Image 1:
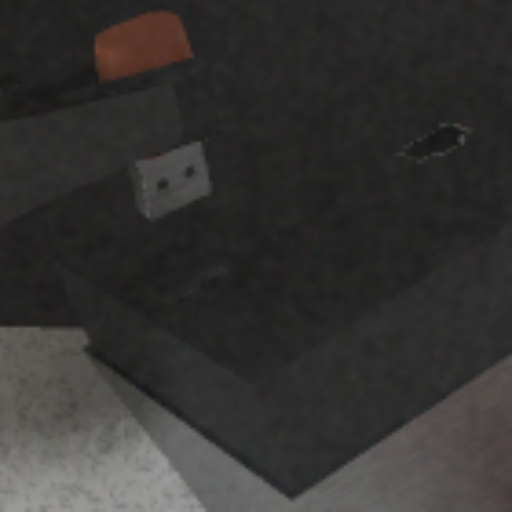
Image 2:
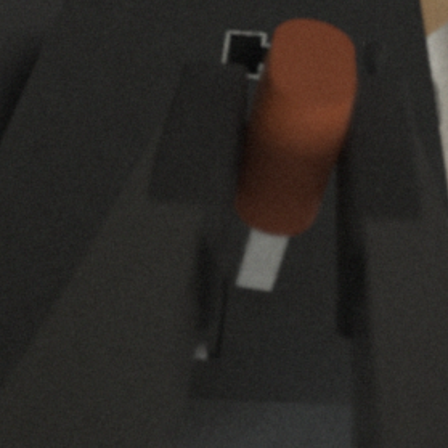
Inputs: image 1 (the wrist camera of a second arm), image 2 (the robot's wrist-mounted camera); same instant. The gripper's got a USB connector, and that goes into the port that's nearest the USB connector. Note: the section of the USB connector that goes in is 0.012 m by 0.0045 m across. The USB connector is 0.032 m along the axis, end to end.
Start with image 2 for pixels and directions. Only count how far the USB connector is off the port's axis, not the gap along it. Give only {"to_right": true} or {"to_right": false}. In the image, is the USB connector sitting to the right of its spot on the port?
{"to_right": true}
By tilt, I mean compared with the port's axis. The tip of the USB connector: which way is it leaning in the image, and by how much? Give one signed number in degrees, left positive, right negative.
9°
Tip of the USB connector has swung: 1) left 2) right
1
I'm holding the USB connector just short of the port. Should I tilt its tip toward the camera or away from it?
Away from the camera.
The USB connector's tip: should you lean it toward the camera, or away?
away
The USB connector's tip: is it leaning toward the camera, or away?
toward
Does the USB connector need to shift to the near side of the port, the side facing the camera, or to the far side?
far
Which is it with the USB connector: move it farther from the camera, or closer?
Move it farther from the camera, 1 mm.
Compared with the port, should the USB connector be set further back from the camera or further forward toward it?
Further back
